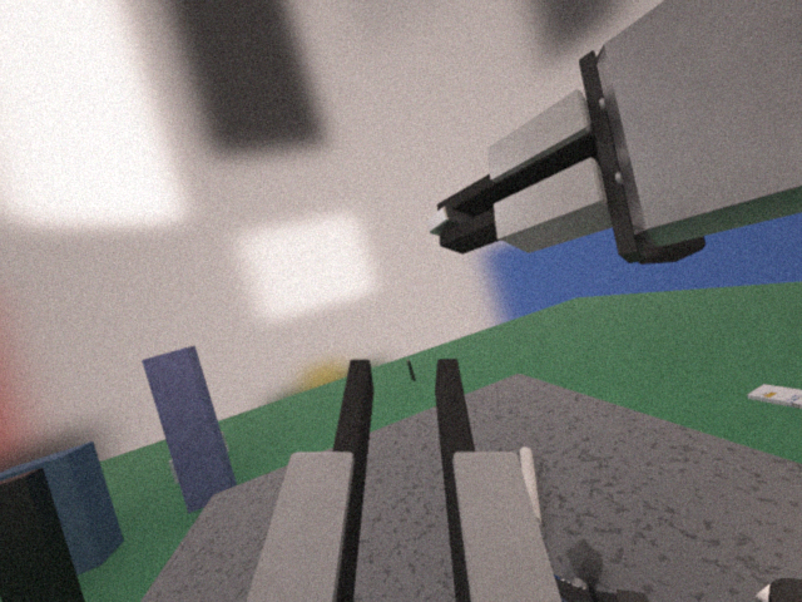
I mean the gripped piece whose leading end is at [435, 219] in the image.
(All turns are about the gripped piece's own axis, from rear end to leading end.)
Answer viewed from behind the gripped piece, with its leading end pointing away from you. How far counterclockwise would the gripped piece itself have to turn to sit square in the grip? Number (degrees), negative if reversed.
+9.9
